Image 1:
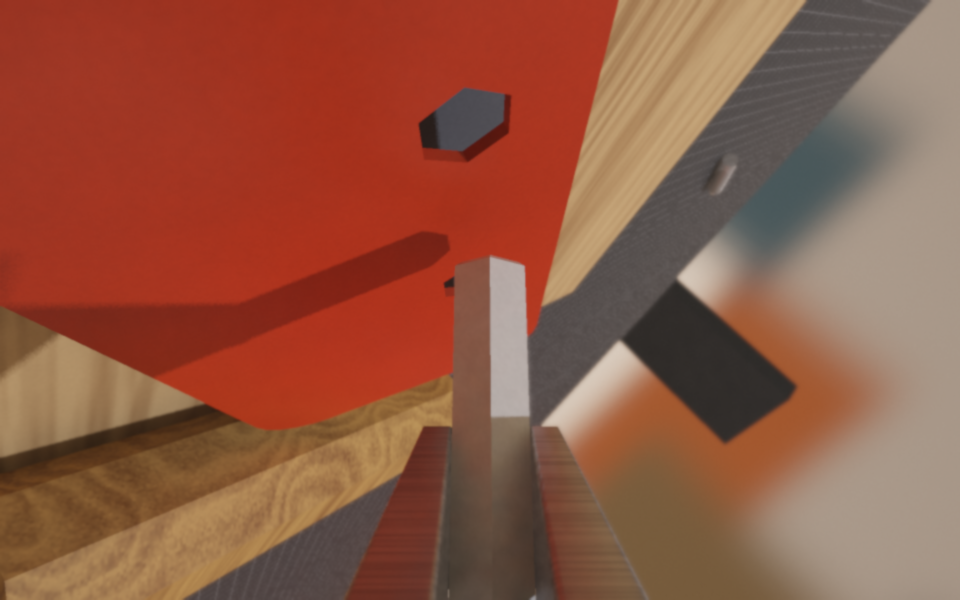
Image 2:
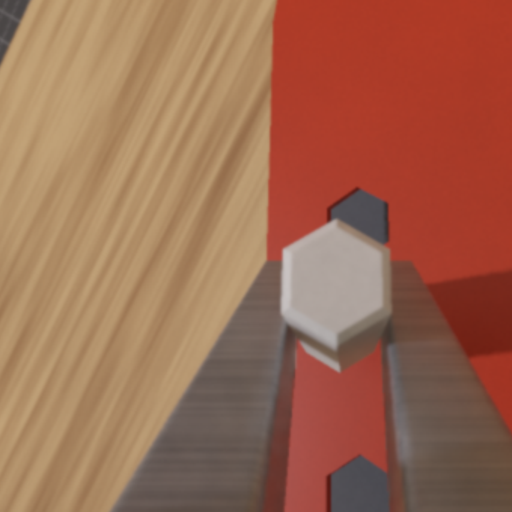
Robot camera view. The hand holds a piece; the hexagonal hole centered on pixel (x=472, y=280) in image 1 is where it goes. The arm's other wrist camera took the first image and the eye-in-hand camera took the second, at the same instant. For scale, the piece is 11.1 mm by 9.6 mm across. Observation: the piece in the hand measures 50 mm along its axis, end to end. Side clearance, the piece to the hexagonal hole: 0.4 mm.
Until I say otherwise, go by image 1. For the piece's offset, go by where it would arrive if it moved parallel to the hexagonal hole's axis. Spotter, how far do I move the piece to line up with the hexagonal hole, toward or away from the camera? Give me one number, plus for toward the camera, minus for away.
-16.3 mm
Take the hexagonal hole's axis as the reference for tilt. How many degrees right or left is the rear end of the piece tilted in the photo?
21.0° left.
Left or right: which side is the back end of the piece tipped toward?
Left
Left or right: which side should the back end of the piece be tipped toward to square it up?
Right
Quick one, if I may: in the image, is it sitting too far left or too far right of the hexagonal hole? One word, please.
right
